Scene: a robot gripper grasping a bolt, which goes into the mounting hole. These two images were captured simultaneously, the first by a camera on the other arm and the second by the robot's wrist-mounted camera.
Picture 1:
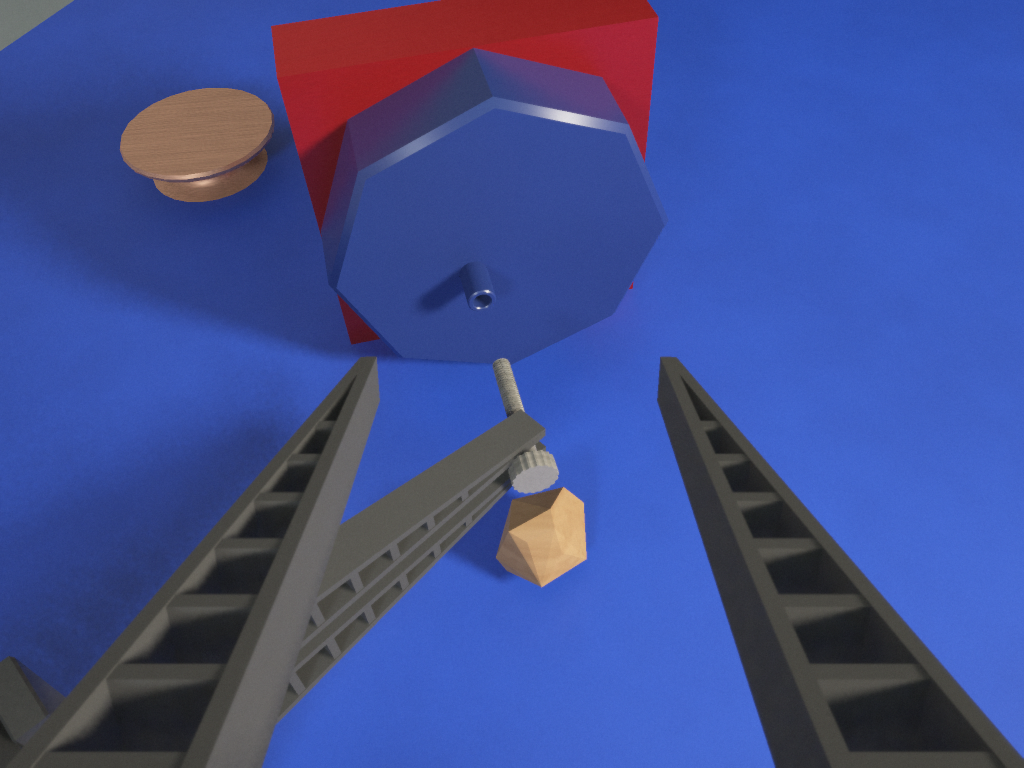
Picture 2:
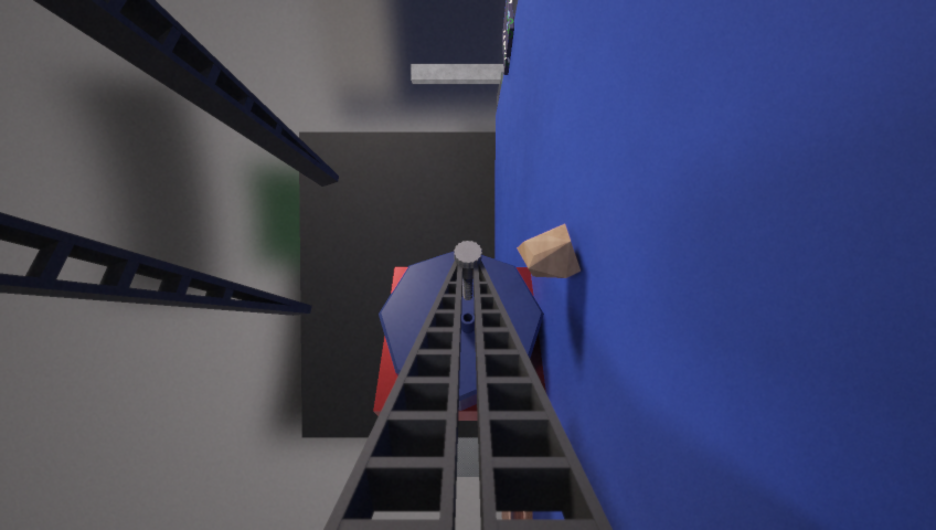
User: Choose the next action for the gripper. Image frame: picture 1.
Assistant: It's lined up and straight, so guide it straight in.

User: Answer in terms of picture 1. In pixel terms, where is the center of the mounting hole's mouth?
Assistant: [482, 301]

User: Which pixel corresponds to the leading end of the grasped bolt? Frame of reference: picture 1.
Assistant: [500, 363]

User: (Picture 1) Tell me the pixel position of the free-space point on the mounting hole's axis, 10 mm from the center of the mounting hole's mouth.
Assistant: [489, 326]

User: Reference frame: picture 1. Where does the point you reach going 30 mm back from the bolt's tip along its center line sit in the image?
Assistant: [527, 450]

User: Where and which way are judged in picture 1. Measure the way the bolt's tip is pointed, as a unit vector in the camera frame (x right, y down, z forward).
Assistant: [-0.24, -0.75, 0.62]

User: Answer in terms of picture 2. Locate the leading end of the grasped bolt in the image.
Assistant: [468, 296]

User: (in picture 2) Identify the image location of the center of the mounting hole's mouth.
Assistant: [467, 317]

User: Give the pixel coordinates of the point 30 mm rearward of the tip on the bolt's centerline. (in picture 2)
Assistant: [468, 263]

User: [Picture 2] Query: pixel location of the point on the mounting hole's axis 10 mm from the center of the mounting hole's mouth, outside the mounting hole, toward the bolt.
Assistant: [467, 309]

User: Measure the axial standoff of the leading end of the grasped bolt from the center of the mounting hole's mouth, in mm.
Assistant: 24.7 mm

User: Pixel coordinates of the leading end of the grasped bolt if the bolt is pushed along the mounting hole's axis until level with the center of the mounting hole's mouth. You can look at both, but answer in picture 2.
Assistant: [468, 317]

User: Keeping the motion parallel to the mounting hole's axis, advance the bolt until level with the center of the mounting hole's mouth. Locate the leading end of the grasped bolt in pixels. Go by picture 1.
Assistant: [481, 301]

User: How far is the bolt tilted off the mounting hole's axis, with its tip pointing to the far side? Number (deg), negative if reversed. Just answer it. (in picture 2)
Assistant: 0
